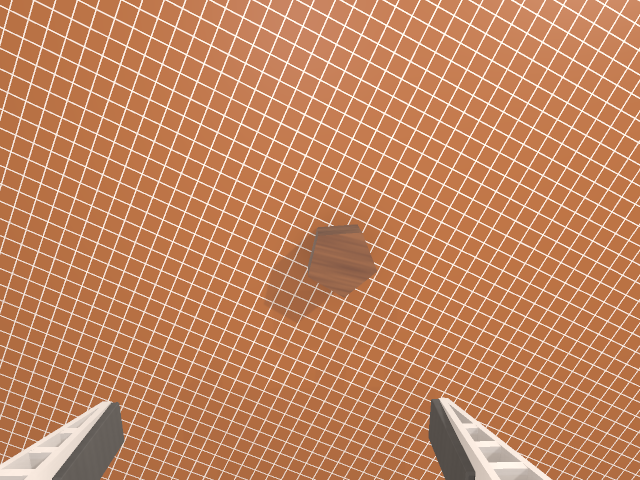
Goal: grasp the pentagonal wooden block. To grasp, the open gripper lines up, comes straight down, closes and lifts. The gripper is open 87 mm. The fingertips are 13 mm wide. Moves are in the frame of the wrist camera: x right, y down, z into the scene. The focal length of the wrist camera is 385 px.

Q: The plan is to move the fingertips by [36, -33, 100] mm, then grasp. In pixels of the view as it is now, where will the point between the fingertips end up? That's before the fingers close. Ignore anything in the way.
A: [364, 273]

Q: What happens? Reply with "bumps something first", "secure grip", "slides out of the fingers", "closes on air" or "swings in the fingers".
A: secure grip

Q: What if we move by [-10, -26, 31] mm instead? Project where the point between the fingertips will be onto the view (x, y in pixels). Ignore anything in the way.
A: [259, 309]

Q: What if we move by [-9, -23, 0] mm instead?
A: [246, 337]
